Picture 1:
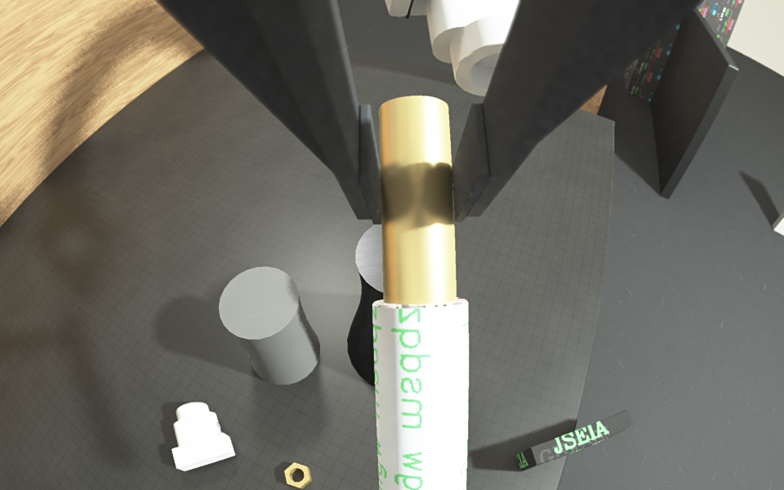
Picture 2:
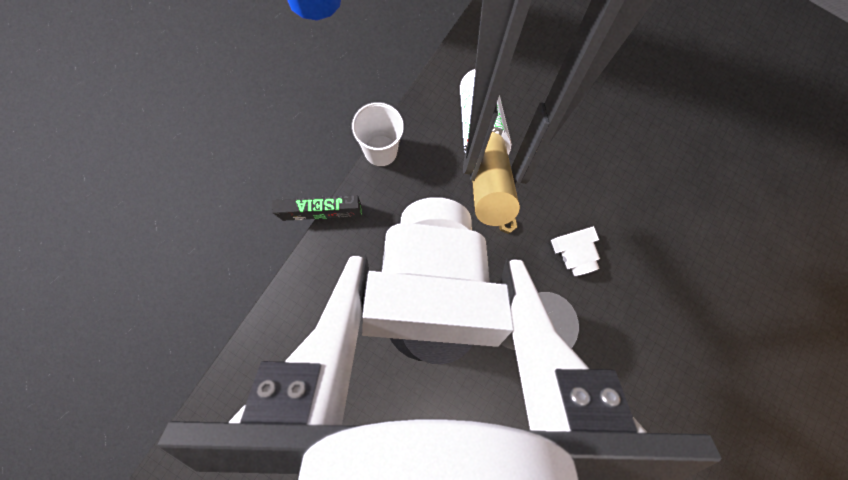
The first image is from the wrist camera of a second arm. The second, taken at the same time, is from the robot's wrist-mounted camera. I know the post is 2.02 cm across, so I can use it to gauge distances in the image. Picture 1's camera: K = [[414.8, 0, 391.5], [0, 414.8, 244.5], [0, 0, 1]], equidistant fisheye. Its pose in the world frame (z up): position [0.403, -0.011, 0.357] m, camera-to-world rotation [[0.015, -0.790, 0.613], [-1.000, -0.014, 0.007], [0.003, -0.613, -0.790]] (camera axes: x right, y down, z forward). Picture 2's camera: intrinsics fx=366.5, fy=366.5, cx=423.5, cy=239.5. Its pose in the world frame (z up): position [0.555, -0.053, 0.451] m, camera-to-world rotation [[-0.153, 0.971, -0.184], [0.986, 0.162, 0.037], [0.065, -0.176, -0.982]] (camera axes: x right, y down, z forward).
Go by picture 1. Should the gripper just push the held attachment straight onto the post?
Not yet. Swing the held attachment's tail end 4° to the right and 9° nearer to the camera, pivoting on its leading end. Shift the held attachment 27.5 mm to the left and 5.7 mm nearer to the camera. Then guide it straight on.
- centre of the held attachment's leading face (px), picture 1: (502, 72)
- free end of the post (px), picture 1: (413, 109)
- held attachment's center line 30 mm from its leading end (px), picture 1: (484, 4)
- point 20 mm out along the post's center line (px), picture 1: (410, 50)
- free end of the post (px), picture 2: (497, 209)
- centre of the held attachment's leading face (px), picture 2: (436, 221)
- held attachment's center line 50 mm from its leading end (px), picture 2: (435, 331)
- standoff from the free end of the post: 13.1 mm
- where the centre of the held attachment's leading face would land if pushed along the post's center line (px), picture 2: (436, 202)
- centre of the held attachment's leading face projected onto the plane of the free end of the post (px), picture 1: (506, 110)
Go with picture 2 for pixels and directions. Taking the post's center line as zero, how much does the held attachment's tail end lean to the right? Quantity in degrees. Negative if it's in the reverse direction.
0
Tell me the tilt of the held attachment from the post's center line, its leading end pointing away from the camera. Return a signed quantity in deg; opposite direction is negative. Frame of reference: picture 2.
-10
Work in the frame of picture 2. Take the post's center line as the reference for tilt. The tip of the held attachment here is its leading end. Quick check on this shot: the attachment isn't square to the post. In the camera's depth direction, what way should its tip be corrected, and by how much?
Away from the camera, 10°
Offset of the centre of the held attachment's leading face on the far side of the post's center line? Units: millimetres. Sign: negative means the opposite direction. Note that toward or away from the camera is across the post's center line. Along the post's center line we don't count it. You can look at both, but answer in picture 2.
-6.9
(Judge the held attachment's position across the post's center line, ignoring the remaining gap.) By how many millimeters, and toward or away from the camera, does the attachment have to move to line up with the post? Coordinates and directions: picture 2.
6.9 mm away from the camera.
